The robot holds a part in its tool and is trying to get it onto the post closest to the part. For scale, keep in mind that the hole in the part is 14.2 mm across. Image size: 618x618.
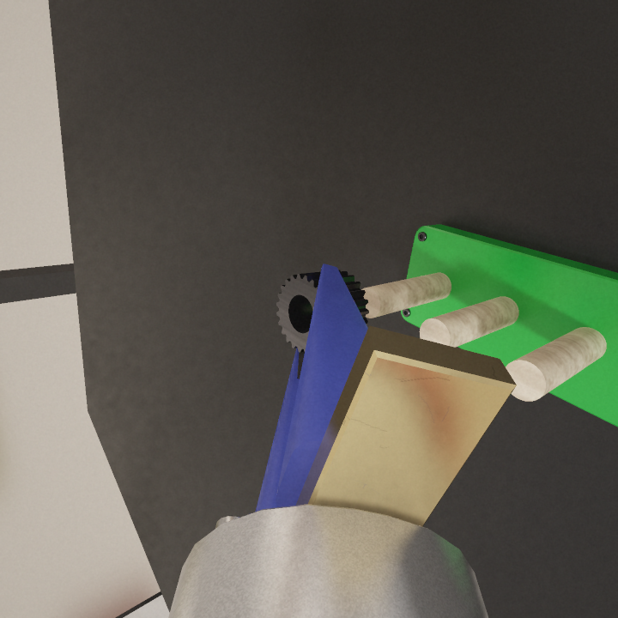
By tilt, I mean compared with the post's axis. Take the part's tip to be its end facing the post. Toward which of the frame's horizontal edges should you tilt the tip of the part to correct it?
Toward the top edge

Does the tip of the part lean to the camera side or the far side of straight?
It leans to the far side, by 4°.

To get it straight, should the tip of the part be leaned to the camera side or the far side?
Lean it 4° to the camera side.

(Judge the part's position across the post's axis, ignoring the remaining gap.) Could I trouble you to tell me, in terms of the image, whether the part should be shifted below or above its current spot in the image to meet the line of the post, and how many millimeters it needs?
Below, 1.1 mm
